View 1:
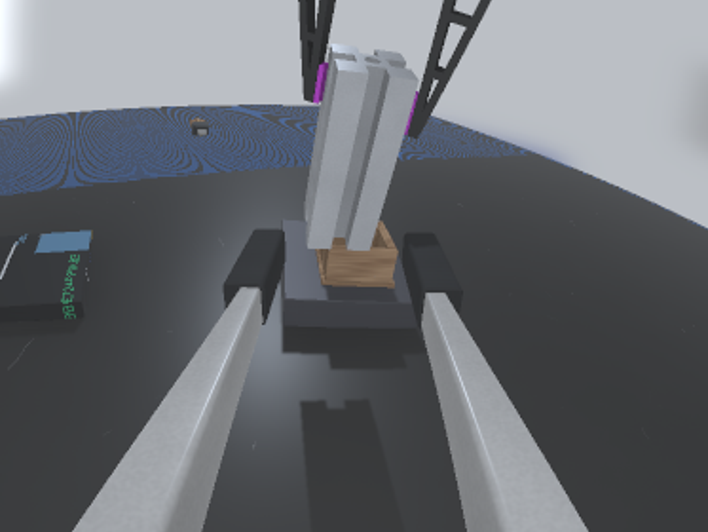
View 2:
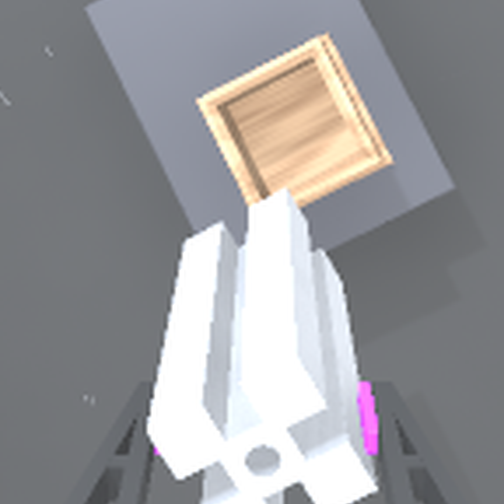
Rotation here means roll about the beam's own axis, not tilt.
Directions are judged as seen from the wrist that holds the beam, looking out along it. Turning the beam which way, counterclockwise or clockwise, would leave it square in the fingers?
Clockwise
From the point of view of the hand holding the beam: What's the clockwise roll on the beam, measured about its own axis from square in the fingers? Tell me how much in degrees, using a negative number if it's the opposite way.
-29.1
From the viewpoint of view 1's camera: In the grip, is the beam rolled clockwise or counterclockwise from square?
Counterclockwise
